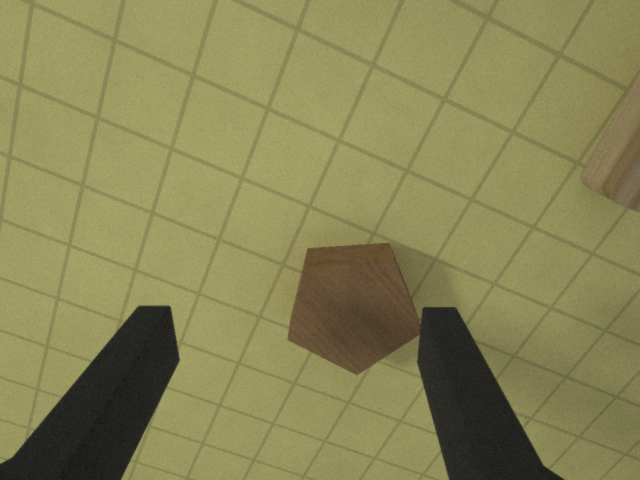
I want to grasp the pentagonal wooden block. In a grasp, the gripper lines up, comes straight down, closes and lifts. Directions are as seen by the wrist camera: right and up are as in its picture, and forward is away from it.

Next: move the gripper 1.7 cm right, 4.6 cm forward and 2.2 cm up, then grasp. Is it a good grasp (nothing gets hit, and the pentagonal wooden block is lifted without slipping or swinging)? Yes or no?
Yes

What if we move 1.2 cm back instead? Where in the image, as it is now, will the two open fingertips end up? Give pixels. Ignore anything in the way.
(160, 344) and (430, 346)

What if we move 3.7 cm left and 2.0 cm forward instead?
(84, 321) and (292, 322)
